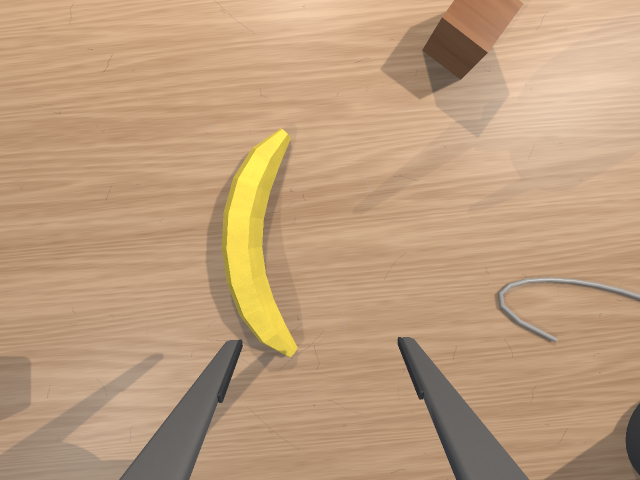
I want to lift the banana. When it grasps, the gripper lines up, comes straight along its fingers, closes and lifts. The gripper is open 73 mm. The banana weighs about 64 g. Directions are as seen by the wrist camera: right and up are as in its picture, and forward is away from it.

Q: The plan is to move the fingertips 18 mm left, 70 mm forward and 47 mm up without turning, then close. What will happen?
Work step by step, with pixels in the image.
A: Open fingertips: (242, 242) and (345, 240)
Their height above the table: 11 mm
Way in: a finger hits the banana at (236, 251).
Answer: A finger hits the banana on the way in.

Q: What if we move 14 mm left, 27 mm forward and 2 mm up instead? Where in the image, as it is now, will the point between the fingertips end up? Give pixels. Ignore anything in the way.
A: (294, 321)

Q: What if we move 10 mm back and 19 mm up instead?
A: (320, 305)

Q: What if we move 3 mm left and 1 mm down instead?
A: (313, 342)

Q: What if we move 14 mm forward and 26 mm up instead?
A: (320, 282)

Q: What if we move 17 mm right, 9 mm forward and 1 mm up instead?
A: (354, 332)

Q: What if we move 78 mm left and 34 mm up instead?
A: (154, 268)

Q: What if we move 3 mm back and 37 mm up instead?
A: (320, 262)

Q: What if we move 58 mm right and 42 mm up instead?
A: (442, 251)
